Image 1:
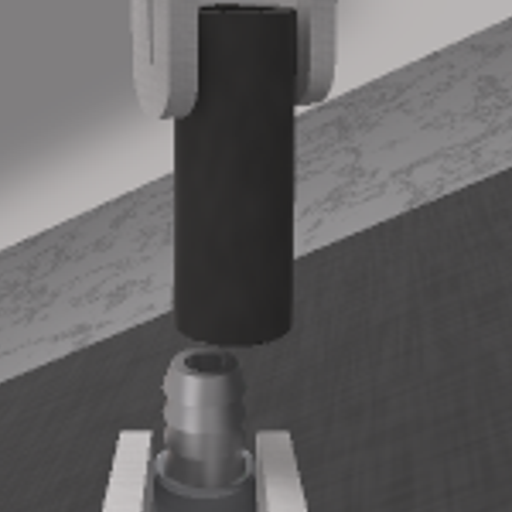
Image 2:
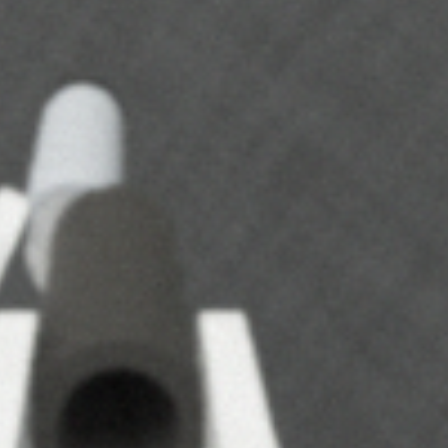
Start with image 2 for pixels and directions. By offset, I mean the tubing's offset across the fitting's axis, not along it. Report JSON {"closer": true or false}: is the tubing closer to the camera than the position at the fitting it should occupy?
{"closer": true}

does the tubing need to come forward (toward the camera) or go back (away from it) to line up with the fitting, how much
back, 4.3 mm

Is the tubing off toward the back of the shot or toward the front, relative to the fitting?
Toward the front

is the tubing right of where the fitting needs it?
yes
